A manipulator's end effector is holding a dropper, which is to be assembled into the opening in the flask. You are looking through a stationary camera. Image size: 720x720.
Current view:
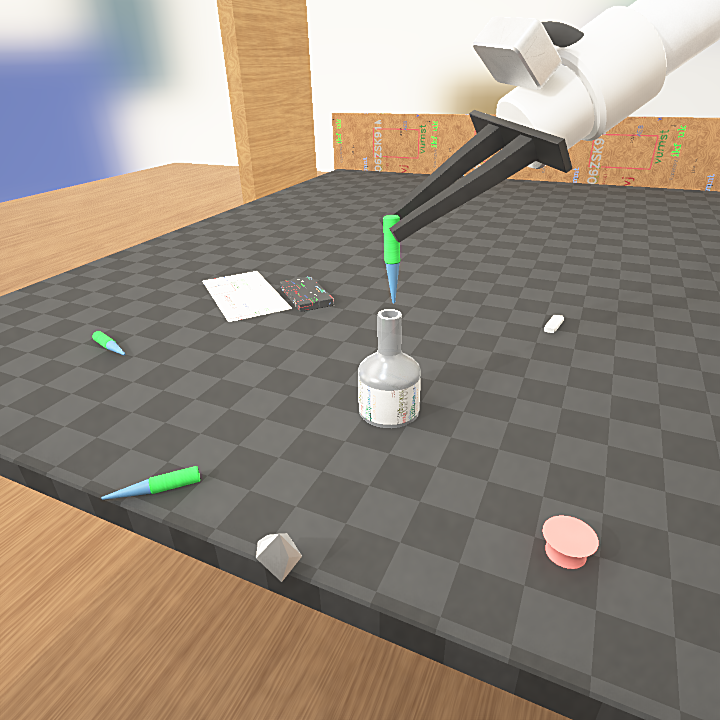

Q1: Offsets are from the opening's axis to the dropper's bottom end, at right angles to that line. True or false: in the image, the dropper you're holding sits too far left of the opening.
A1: False

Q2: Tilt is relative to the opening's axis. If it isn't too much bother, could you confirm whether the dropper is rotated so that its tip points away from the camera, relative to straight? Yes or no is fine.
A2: No

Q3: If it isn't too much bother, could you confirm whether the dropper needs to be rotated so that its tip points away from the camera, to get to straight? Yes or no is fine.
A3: Yes

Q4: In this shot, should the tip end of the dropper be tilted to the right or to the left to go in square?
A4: It should be tilted to the left.
